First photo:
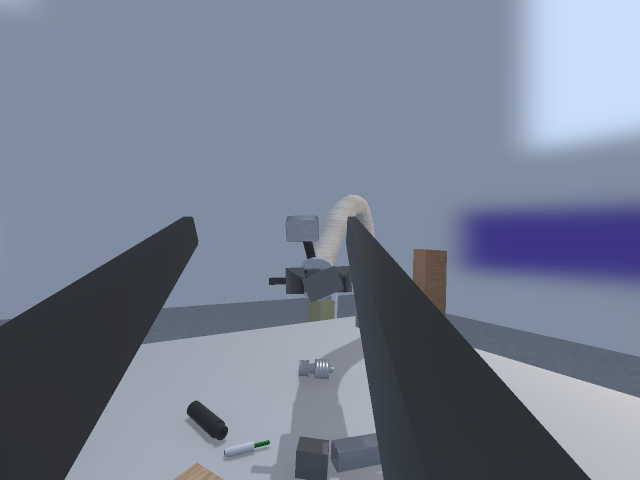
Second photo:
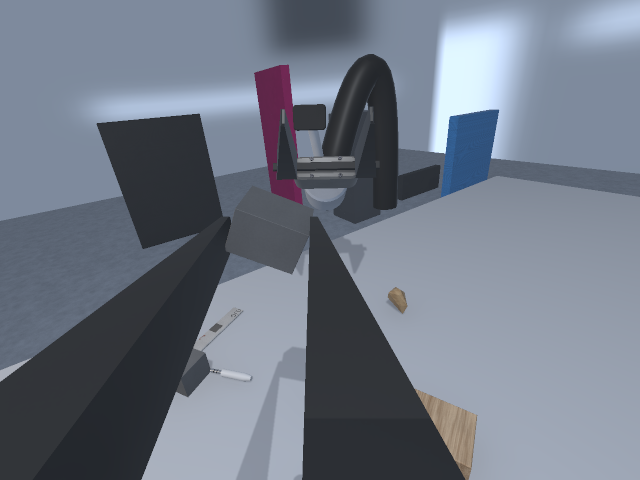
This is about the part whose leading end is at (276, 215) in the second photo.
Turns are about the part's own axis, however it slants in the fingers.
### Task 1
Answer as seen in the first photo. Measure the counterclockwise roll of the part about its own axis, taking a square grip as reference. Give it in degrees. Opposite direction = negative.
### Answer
21
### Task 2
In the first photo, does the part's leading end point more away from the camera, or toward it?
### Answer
toward
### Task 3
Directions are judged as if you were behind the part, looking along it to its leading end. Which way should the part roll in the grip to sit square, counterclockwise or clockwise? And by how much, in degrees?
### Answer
21° counterclockwise
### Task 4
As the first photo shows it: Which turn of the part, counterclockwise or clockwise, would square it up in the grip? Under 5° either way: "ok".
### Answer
clockwise
